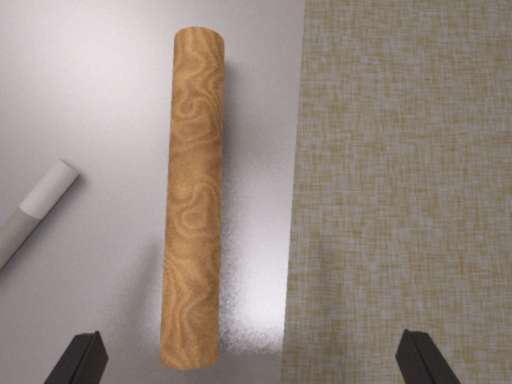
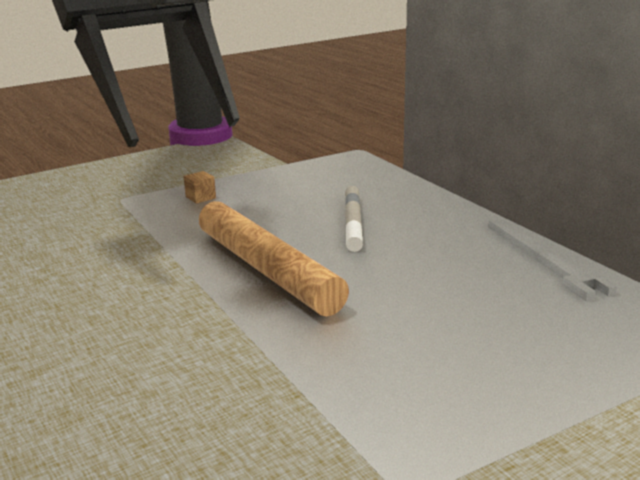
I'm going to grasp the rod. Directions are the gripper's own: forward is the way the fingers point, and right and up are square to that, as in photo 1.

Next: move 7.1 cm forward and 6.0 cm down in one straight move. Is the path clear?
No

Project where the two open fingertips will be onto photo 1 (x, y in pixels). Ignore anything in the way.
[172, 299] and [332, 299]

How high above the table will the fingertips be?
3.1 cm

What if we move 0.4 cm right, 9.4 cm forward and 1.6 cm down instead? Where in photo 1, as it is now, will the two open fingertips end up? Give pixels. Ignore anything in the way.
[177, 217] and [339, 217]

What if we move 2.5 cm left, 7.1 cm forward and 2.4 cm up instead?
[96, 174] and [301, 174]

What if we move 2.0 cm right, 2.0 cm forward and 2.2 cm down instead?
[183, 333] and [416, 331]

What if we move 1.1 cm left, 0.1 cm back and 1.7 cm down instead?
[81, 378] and [356, 376]

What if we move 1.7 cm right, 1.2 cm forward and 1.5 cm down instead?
[170, 341] and [423, 340]
